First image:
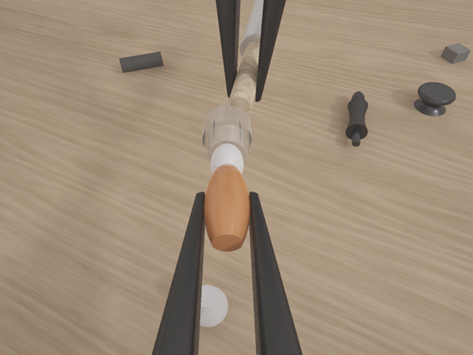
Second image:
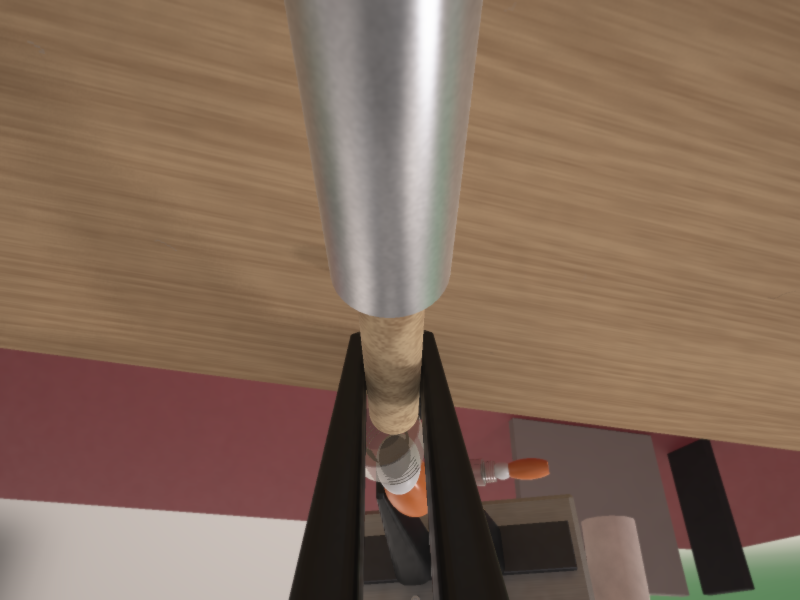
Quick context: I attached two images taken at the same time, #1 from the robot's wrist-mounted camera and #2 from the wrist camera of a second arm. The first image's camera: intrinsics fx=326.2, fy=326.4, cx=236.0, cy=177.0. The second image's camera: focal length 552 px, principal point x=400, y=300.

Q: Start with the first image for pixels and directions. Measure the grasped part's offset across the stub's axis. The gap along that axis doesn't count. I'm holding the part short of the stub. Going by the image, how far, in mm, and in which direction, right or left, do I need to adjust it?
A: 3 mm, right
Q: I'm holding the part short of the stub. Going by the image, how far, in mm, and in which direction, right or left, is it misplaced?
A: 3 mm, left
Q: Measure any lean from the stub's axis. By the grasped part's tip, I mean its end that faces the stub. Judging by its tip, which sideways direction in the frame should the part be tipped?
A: Right
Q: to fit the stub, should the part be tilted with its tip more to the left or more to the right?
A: right
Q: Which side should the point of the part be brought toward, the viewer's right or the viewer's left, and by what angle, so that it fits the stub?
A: The viewer's right, 10°
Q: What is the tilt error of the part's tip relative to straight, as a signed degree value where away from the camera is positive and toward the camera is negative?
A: +4°
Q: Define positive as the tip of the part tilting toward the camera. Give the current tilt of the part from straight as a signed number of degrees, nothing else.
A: -4
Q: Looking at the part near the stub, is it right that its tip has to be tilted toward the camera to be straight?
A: Yes
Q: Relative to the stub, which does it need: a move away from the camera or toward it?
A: toward
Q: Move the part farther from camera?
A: No
